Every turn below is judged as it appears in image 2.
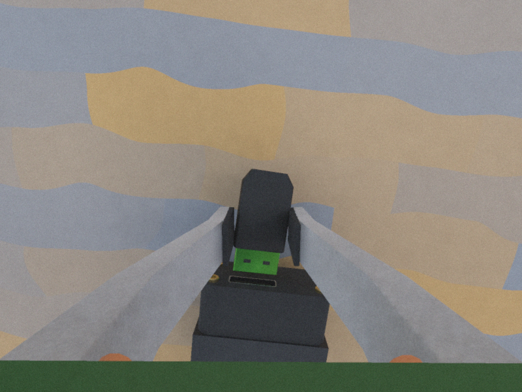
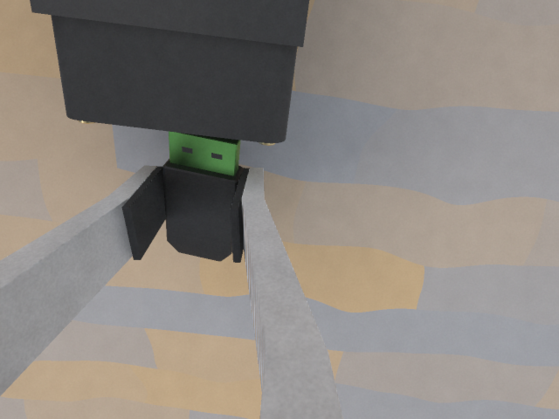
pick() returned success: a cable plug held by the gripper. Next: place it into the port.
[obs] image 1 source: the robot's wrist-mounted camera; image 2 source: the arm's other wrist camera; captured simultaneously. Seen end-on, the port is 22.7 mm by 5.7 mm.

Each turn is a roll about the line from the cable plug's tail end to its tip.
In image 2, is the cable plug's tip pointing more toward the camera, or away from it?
toward
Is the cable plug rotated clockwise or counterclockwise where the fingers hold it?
clockwise
